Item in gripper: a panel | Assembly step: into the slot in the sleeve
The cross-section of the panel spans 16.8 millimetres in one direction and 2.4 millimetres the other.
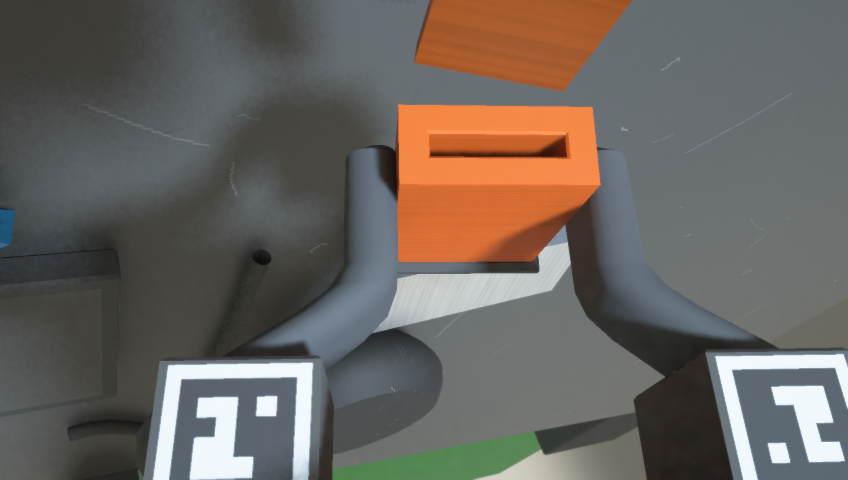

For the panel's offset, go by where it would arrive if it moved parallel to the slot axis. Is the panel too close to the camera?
No.

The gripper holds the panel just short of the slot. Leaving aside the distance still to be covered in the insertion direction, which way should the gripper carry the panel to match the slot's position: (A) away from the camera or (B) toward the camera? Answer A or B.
B

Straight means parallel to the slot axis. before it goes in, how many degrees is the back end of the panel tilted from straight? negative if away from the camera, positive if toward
-2°

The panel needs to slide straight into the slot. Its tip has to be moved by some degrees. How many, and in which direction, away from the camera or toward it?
2 degrees, away from the camera.

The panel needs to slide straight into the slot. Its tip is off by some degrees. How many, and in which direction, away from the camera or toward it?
2 degrees, toward the camera.

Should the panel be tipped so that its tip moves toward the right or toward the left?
Its tip should move toward the right.

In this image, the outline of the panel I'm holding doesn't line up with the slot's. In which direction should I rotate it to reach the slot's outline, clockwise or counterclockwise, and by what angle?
Counterclockwise, 8°.

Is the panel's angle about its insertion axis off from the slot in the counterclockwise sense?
No.

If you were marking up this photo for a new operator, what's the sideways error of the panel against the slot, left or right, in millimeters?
Left, 4.0 mm

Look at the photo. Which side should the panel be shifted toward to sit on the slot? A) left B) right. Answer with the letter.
B
